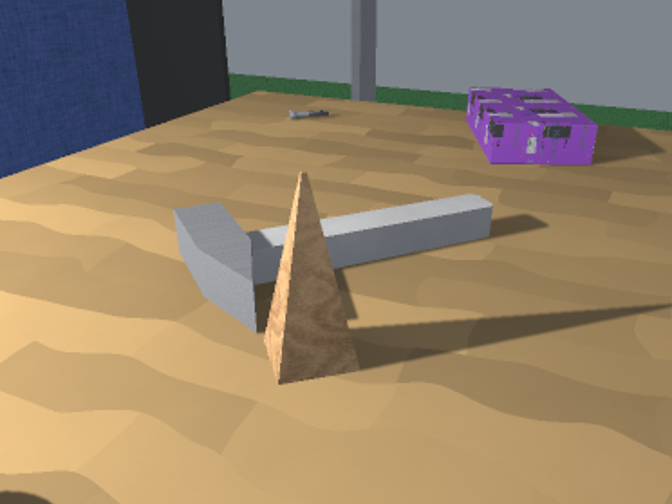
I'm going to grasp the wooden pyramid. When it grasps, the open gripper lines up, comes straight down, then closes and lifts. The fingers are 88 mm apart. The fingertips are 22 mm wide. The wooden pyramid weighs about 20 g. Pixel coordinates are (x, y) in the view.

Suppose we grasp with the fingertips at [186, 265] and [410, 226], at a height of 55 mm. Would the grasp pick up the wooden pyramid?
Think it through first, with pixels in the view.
Way in: clear.
The fingers overlap it by 25 mm from their tips.
Width at the pads: 12 mm
Once gripped, the pads press on it about 15° from head-on.
Weight: about 20 g
Center of mass: [308, 311], 2 mm horizontally from the middle of where it's gripped
The pads can hold that.
Answer: Yes
